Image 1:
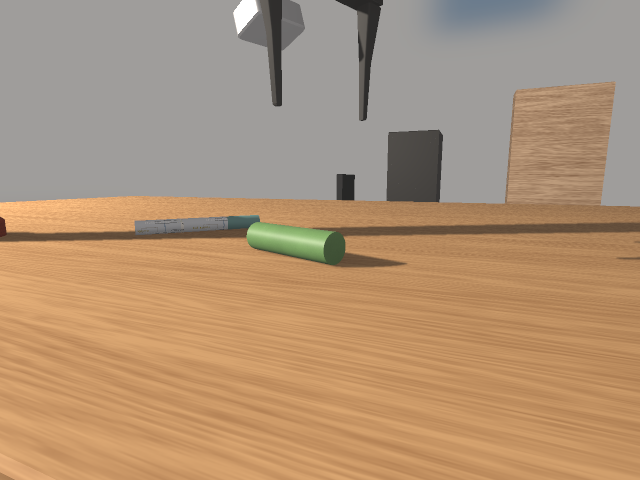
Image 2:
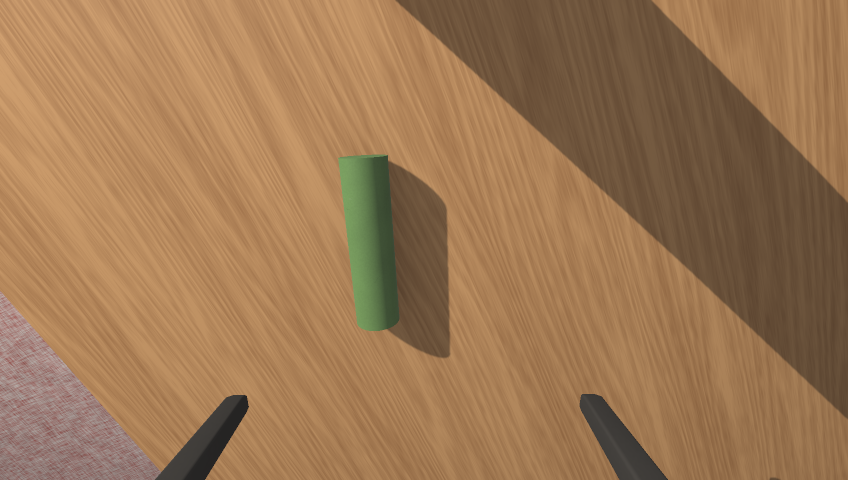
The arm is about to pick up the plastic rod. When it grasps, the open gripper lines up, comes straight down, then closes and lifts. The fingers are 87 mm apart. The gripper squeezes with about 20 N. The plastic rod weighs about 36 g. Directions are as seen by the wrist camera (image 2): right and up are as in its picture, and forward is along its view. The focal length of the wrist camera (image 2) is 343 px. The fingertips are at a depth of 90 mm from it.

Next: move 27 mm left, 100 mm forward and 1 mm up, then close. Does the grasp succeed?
Yes
